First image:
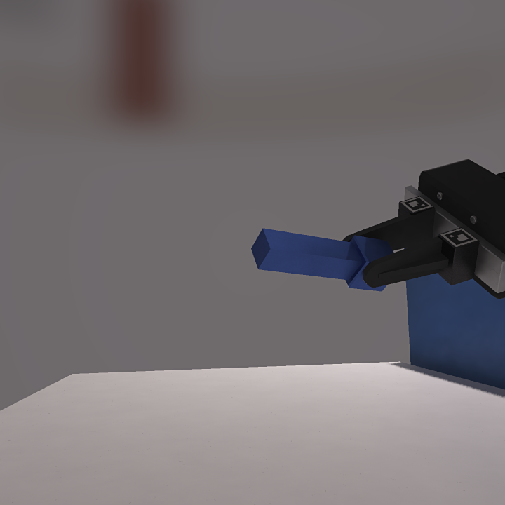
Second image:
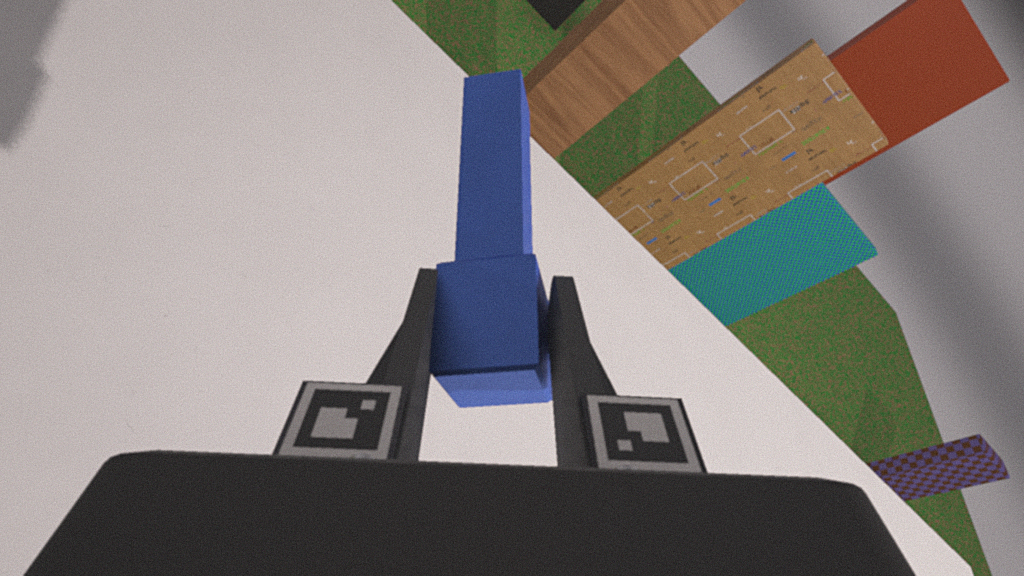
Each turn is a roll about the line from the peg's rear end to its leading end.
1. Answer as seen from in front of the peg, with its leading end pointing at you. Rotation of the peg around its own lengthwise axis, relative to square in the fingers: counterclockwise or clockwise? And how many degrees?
Clockwise, 14 degrees
